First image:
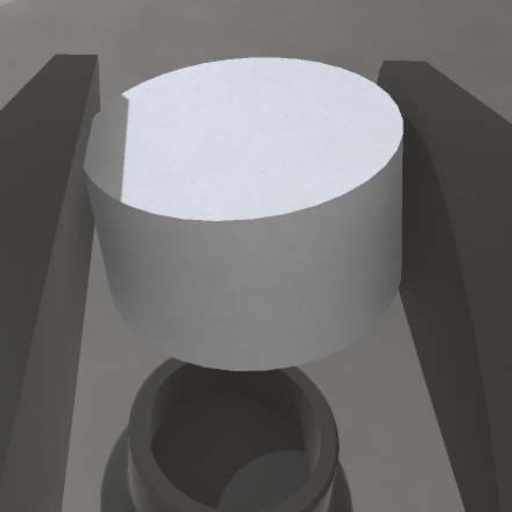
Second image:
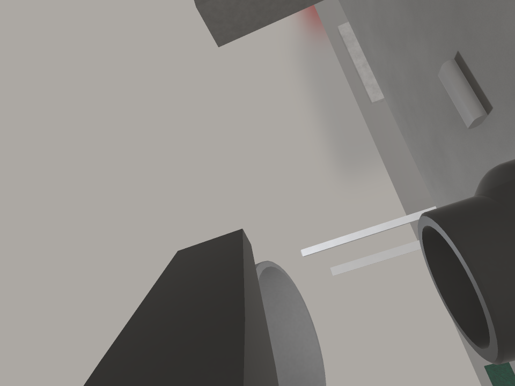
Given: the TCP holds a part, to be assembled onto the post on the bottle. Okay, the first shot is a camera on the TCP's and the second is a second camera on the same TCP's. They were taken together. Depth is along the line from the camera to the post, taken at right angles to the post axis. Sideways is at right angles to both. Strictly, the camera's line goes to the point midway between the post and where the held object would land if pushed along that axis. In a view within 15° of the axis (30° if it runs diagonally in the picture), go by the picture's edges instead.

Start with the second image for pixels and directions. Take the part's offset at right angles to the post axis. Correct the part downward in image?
No

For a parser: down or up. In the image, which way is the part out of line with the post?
down

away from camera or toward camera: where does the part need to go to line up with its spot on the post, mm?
away from camera, 0.7 mm

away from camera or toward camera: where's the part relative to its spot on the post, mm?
toward camera, 0.7 mm

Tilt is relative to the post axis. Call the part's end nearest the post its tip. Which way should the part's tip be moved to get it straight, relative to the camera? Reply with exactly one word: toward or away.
away

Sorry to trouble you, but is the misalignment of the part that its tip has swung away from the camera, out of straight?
No

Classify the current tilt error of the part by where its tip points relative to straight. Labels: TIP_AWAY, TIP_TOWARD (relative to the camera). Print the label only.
TIP_TOWARD
